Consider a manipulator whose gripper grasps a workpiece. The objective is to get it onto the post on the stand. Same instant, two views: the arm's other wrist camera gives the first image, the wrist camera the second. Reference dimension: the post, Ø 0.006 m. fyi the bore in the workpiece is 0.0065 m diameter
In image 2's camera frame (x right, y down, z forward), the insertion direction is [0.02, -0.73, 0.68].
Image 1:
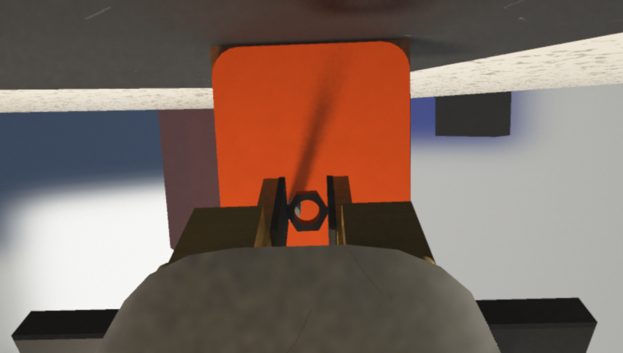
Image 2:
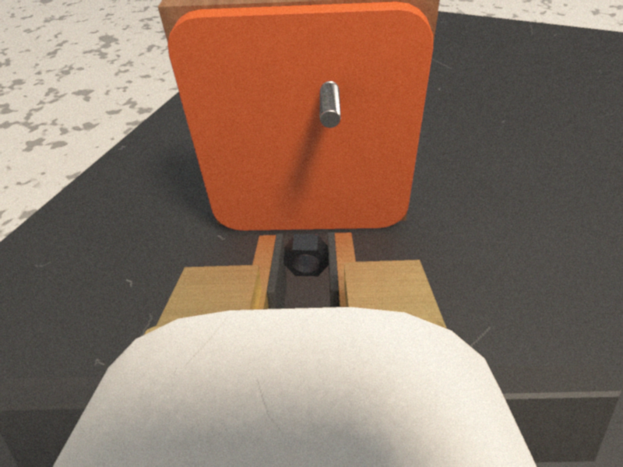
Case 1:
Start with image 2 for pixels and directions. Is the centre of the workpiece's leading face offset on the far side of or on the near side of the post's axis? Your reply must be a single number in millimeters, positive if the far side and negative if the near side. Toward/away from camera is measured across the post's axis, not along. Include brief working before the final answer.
Image 2: leading end at (307, 247), post at (330, 119)
Image 1: leading end at (306, 208), post at (292, 213)
Let g be the gap along the axis, d the offset away from image 2's camera, and s the offset to the right in image 2
s ≈ -5.8 mm
In image 2 it looks 29.4 mm out along the axis: 0.54 g + 0.84 d + 0.03 s = 29.4
In image 1 it looks -2.0 mm out along the axis: 0.23 g - 0.95 d + 0.2 s = -2.0
Solving: g = 38.8 mm, d = 10.3 mm
Answer: 10.3

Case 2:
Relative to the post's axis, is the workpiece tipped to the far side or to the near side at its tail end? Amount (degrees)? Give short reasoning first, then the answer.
Leading end at (307, 247)
10 mm back along its center line: (304, 280)
If it were straight, that would be at (306, 280)
The difference has a component of 0.2 px to the far side
At about 2.72 px/mm, that's 0.2 / 2.72 = 0.1 mm
Its tail end leans asin(0.1 / 10) = 1° that way, so its leading end points to the near side
Answer: Far side, 1°

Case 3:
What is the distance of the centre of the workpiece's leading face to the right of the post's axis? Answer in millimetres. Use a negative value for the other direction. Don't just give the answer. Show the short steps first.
Leading end at (307, 247), post at (330, 119)
Gap along the axis ≈ 38.6 mm
Pushed straight on, it lands at (310, 149)
Its miss has a component of 20.0 px left
Scale that way ≈ 3.46 px/mm
Offset = 20.0 / 3.46 = 5.8 mm
Answer: -5.8

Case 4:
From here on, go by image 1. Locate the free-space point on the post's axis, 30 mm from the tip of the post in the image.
(287, 237)

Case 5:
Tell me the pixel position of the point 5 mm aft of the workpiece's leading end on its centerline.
(307, 212)

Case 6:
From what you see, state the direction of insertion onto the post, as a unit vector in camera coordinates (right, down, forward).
[0.00, -0.14, 0.99]

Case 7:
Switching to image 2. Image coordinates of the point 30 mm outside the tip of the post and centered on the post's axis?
(331, 190)

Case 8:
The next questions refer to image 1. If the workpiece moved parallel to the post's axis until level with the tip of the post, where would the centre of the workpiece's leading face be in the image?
(308, 184)

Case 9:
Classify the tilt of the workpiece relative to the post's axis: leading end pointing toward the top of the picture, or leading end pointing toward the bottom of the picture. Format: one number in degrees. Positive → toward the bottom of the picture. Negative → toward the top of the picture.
0

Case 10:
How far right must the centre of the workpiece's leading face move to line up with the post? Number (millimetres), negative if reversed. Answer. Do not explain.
-5.7

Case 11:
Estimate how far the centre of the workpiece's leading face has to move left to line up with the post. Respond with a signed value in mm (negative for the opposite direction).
5.7
